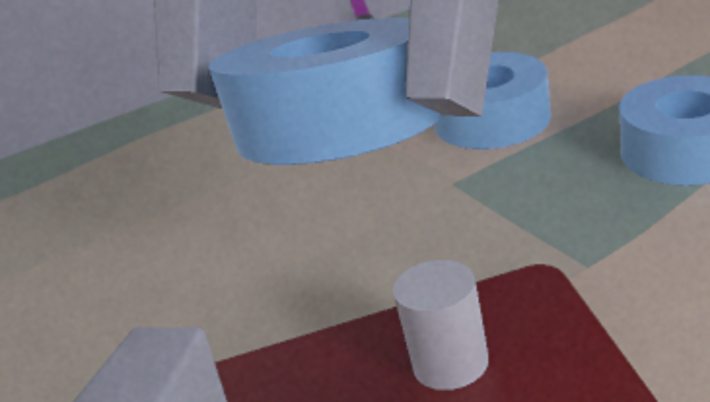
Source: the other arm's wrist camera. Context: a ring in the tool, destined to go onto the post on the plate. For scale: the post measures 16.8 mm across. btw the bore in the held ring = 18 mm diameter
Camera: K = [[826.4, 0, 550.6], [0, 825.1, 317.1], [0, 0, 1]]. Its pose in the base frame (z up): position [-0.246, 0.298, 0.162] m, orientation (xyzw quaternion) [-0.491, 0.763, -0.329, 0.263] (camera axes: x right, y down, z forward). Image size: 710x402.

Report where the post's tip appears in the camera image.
(434, 284)
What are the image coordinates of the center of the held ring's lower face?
(342, 127)
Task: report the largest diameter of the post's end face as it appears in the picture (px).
82 px
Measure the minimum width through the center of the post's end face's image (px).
49 px
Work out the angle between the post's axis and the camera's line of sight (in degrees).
53 deg
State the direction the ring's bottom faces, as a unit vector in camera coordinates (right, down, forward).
[0.13, 0.85, 0.51]
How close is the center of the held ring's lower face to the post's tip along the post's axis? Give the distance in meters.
0.0314 m
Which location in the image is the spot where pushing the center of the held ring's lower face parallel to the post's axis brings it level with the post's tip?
(377, 260)
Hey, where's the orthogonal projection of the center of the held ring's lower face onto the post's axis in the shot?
(404, 147)
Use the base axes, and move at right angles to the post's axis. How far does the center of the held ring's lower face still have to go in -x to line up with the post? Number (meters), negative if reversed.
+0.0141
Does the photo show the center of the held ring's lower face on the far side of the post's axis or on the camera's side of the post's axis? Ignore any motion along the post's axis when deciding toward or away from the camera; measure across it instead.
Far side
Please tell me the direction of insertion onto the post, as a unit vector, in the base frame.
[0.00, 0.00, -1.00]
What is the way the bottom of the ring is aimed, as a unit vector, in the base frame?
[-0.17, 0.01, -0.98]
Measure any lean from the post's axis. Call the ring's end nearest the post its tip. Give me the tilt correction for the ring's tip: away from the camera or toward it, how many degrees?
Away from the camera, 10°
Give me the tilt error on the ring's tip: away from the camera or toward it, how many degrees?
Toward the camera, 10°
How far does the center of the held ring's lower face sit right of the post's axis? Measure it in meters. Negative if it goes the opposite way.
-0.0102
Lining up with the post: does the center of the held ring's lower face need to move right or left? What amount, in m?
Right, 0.0102 m
